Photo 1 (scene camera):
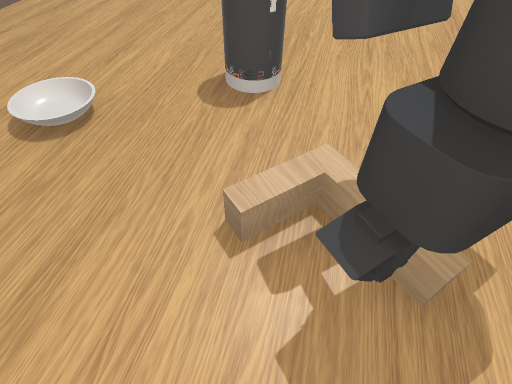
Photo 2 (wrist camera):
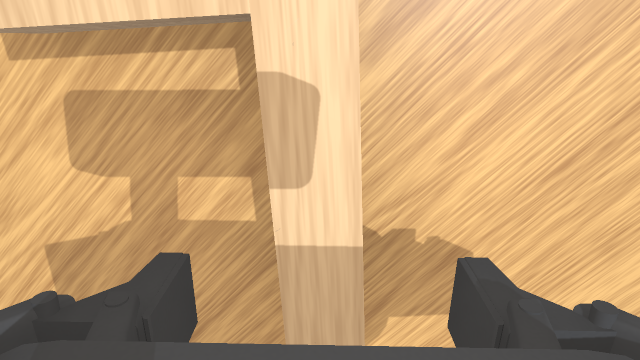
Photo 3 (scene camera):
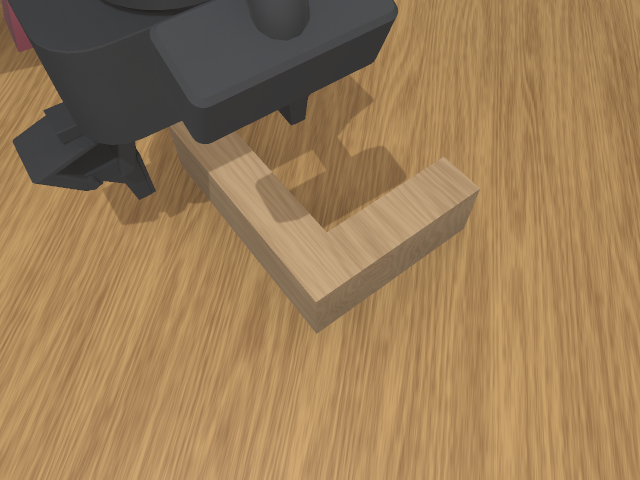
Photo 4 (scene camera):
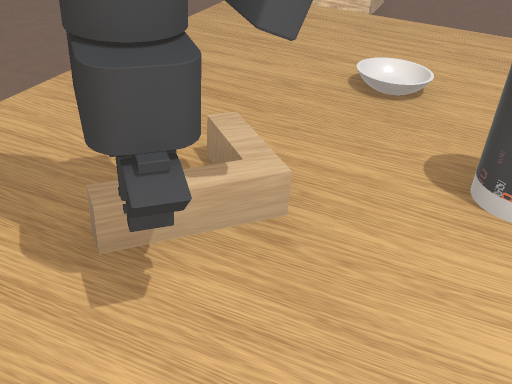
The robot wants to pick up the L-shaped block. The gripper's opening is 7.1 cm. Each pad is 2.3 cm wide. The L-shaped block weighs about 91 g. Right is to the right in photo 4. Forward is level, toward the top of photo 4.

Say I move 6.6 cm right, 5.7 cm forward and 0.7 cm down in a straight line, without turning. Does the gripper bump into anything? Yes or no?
Yes
